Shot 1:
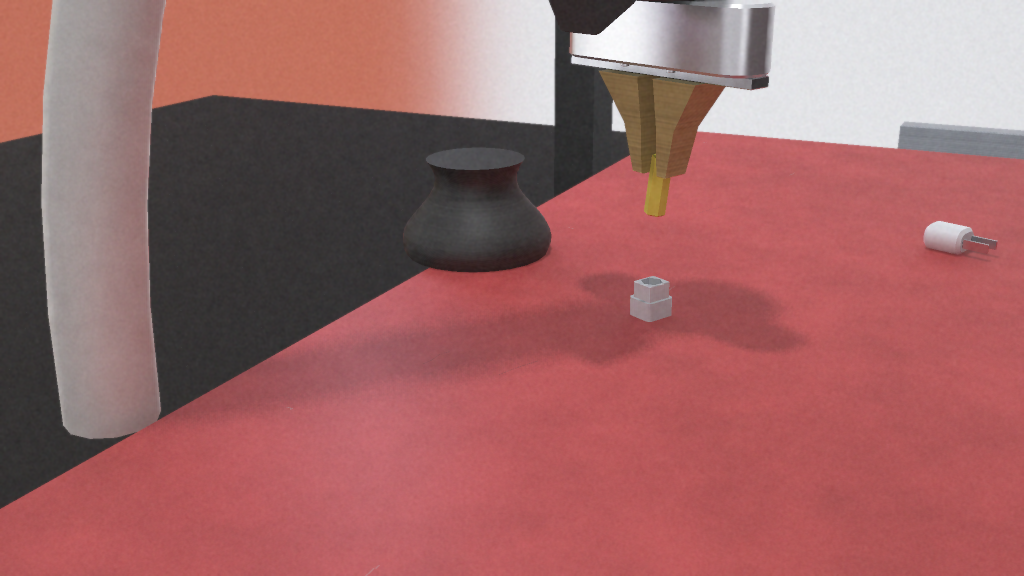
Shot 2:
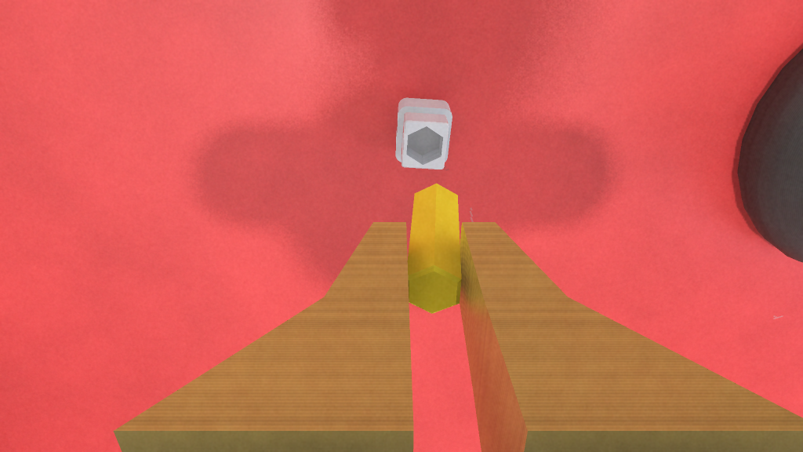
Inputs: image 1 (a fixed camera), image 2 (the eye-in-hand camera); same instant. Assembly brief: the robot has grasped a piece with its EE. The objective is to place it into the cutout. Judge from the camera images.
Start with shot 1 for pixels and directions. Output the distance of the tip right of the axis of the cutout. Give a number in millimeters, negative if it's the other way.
-0.1
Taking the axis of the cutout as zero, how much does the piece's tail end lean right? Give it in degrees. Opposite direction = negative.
6.0
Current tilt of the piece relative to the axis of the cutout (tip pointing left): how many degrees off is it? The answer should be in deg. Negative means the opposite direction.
6.0
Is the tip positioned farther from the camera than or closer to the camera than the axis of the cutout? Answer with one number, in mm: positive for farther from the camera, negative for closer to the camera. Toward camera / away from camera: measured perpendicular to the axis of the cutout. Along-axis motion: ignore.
1.3
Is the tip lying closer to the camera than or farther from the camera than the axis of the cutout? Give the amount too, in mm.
Farther, 1.3 mm
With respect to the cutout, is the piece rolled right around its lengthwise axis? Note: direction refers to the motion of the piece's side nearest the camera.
Yes
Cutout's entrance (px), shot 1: [651, 281]
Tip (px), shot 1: [654, 214]
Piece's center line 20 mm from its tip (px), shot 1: [659, 181]
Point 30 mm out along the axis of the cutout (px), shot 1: [653, 233]
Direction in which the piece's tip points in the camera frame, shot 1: [-0.09, 0.93, 0.35]
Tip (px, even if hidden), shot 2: [435, 203]
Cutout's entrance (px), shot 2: [424, 146]
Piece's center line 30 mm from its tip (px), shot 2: [433, 276]
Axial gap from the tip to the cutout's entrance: 41.0 mm
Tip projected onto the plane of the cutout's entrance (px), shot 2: [427, 148]
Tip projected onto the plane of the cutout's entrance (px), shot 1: [651, 280]
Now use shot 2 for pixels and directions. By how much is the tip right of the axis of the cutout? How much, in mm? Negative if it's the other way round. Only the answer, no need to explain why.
0.8
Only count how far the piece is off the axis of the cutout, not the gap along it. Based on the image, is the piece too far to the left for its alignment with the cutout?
No
